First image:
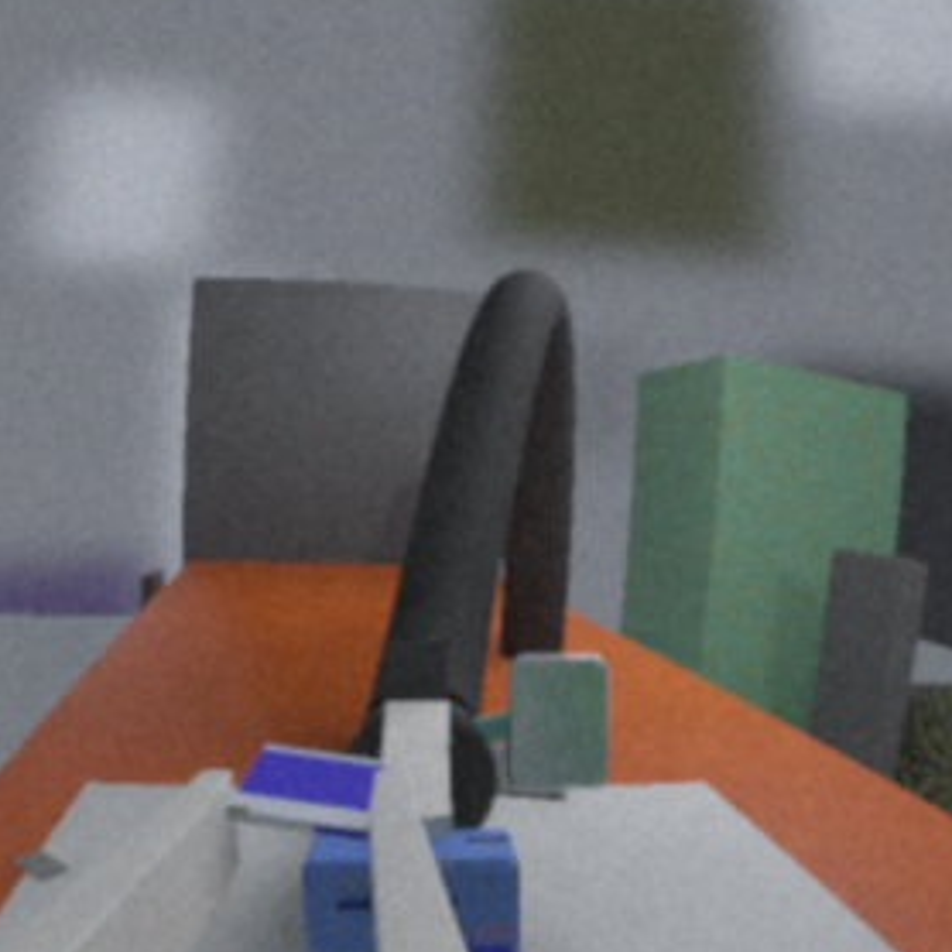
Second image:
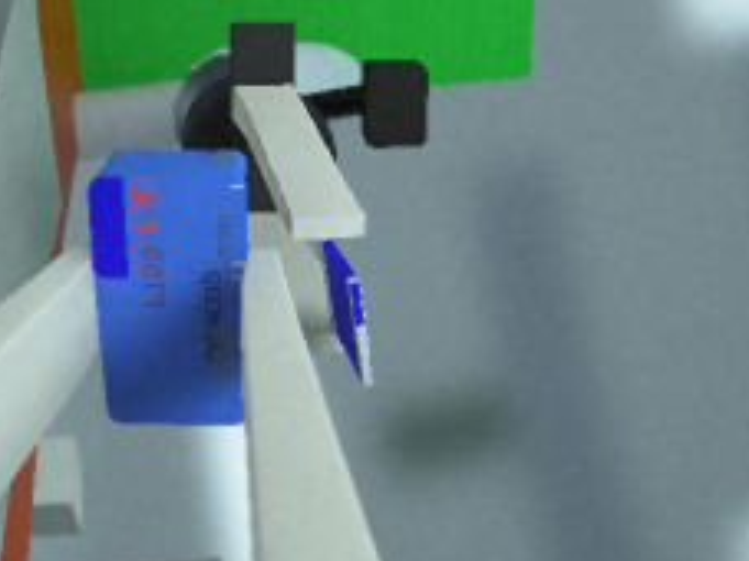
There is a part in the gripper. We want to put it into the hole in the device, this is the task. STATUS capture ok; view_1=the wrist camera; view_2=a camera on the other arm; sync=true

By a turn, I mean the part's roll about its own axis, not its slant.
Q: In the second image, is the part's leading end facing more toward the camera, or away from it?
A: toward
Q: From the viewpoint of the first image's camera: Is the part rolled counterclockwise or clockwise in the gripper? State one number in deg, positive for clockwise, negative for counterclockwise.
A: 9
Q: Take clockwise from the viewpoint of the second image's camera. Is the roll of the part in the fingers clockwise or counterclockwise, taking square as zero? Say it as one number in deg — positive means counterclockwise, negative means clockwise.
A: 9
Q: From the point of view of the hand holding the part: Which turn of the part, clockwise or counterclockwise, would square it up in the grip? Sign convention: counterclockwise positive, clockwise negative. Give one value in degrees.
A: 9
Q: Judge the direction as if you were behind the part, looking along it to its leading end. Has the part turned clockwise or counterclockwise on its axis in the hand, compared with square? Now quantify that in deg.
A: clockwise, 9°
